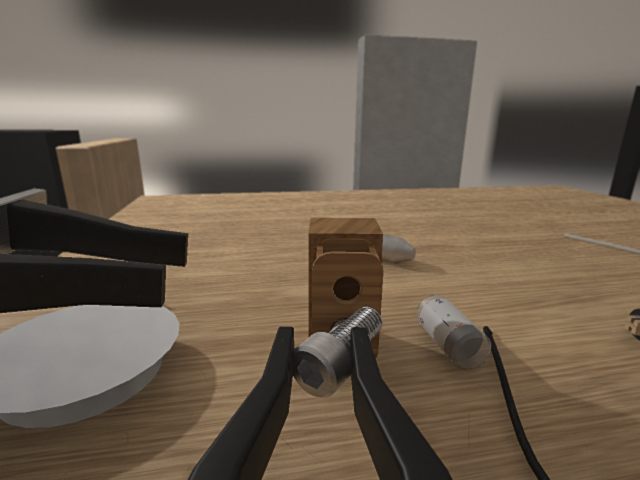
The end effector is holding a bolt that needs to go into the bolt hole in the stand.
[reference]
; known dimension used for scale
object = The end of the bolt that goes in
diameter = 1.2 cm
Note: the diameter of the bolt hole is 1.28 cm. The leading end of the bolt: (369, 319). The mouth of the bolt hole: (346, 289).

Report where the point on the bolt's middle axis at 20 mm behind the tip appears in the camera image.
(343, 343)
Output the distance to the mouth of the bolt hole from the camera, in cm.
17.6 cm
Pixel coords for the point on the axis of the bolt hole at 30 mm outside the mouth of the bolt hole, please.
(351, 323)
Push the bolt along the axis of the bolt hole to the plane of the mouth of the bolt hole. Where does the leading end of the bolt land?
(363, 290)
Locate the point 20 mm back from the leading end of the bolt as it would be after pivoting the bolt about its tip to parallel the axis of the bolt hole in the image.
(376, 348)
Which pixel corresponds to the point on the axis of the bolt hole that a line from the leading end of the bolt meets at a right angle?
(350, 319)
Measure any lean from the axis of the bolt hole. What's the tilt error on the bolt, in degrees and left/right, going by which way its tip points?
34.3° right
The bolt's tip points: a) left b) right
b
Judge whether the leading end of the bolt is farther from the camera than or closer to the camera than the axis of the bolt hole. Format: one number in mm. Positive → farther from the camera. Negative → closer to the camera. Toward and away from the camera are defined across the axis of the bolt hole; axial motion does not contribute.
1.7
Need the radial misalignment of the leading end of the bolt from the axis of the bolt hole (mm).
7.7
